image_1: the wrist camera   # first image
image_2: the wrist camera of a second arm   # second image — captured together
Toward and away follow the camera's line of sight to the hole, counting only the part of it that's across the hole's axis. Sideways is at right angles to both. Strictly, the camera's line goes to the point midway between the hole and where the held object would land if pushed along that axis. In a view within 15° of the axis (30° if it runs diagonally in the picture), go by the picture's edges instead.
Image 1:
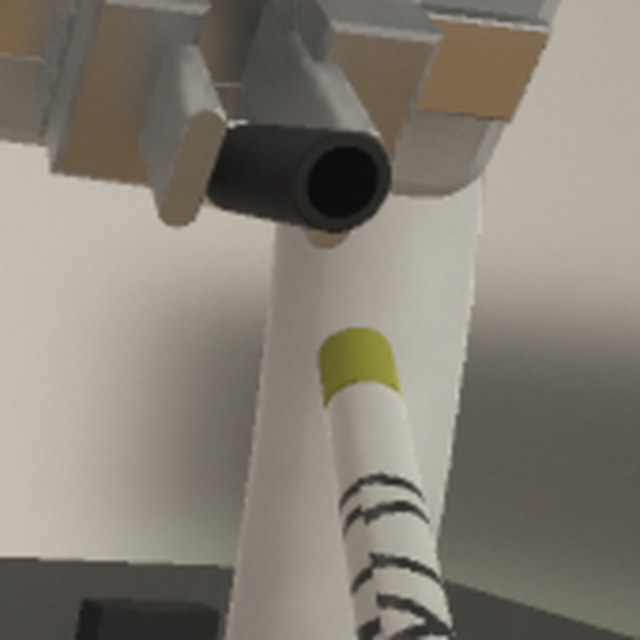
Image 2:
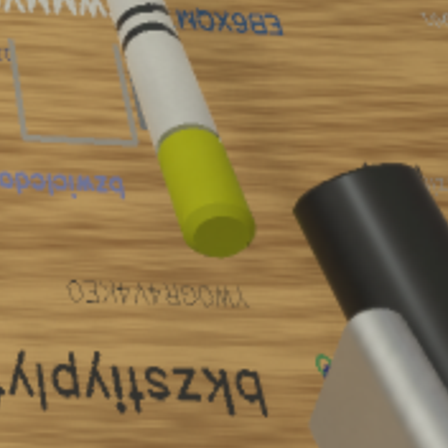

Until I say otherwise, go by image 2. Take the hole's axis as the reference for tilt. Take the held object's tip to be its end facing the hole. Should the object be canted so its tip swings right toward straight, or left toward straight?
Right
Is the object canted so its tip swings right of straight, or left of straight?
Left
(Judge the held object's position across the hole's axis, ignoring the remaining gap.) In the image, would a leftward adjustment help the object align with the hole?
No
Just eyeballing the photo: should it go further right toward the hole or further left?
It should go further right.
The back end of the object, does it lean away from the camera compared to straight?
Yes
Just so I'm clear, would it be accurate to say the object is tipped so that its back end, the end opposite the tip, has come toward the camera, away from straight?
No
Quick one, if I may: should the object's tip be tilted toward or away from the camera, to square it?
Away
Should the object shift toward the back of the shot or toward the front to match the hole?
Toward the front
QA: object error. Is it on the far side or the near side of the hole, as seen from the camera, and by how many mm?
Far side, 14.5 mm
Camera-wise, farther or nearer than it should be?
Farther
